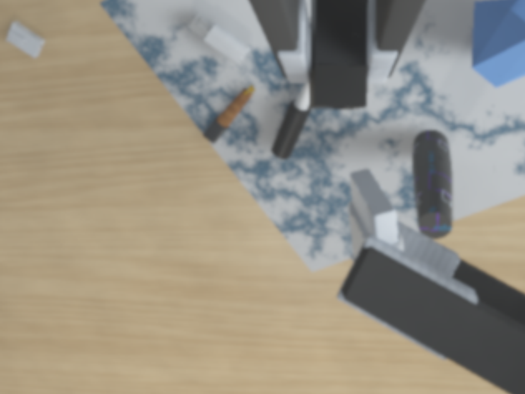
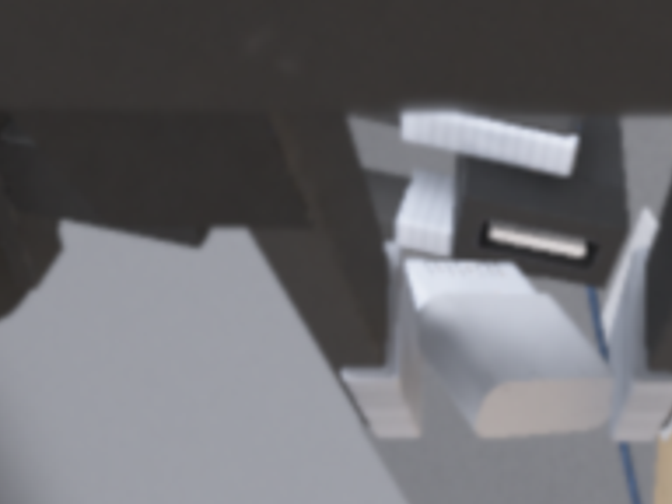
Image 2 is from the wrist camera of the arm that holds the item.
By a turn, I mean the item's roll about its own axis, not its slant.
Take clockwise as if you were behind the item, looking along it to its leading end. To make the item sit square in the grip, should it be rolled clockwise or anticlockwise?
anticlockwise
